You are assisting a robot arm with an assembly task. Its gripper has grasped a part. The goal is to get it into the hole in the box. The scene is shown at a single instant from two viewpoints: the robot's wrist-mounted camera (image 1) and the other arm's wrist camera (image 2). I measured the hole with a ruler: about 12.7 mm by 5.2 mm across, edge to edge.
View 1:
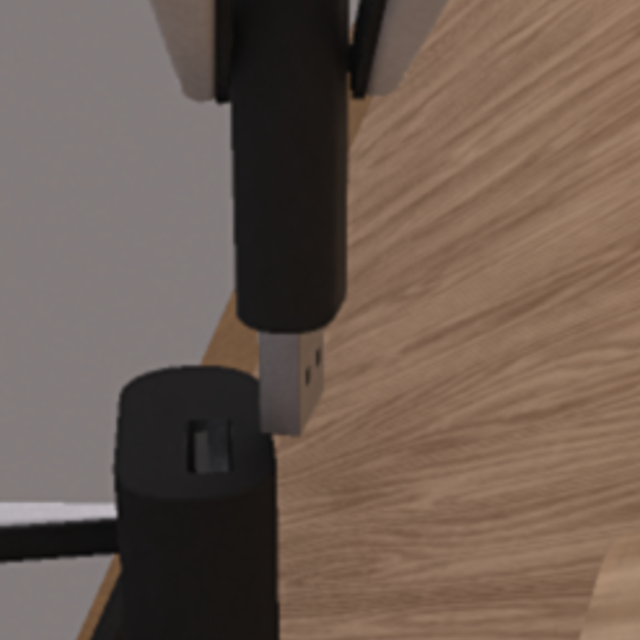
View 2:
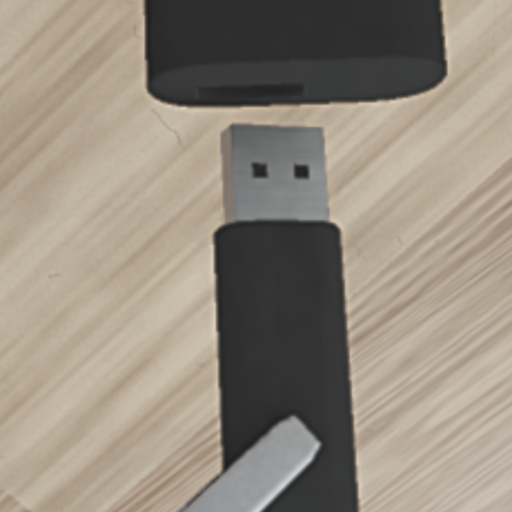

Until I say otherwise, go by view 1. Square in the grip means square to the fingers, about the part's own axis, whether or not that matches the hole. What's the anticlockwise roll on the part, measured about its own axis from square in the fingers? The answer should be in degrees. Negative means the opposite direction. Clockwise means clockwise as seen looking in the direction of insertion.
-18
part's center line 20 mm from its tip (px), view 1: [291, 236]
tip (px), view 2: [271, 129]
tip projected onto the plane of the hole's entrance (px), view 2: [270, 111]
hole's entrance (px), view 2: [251, 91]
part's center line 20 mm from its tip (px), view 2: [280, 294]
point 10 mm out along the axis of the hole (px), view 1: [206, 359]

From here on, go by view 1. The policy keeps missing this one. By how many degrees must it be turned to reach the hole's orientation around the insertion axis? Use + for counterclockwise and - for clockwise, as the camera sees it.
18°
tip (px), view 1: [293, 412]
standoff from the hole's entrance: 2.2 mm
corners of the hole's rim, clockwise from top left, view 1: [185, 420], [231, 418], [236, 471], [186, 473]
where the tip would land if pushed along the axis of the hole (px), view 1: [293, 430]
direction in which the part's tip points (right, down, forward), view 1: [0.02, 0.90, 0.43]
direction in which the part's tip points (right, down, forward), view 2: [-0.04, -0.97, 0.25]
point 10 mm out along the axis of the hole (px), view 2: [255, 177]

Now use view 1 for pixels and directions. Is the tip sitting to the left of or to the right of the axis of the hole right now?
right

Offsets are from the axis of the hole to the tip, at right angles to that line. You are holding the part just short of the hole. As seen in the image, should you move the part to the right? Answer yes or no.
No
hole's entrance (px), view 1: [210, 444]

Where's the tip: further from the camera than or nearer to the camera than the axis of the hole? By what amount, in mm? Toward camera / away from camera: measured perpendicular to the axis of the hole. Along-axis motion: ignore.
3.0 mm further

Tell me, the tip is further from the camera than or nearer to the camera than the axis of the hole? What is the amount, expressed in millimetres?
3.0 mm further
